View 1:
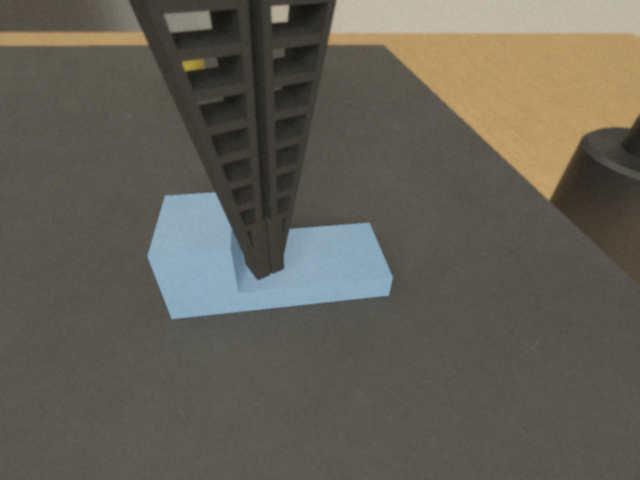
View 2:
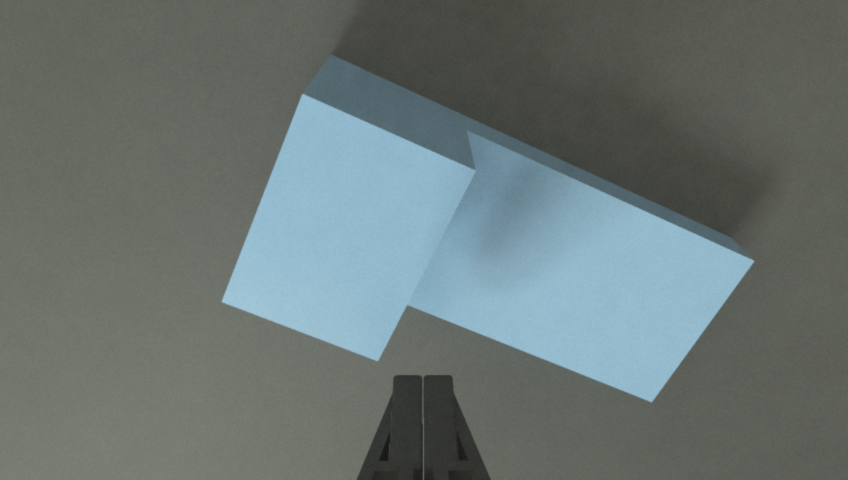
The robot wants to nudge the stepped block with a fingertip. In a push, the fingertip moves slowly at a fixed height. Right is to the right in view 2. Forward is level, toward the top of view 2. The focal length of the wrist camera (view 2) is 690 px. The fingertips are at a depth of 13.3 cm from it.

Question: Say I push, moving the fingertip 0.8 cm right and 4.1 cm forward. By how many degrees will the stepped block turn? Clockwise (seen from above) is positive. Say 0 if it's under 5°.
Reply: 0

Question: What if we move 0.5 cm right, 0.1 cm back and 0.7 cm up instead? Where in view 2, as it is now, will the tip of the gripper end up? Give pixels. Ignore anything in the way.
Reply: [451, 427]
